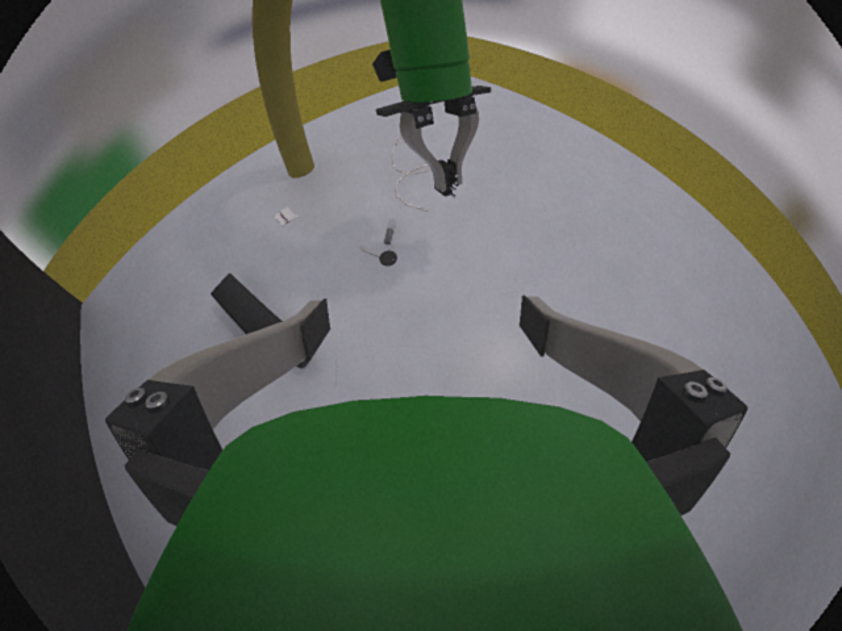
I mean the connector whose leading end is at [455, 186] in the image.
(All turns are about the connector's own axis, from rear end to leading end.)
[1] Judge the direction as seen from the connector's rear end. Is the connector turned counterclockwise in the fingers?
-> Yes
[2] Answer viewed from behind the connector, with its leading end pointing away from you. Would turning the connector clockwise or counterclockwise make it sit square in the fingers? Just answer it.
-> Clockwise
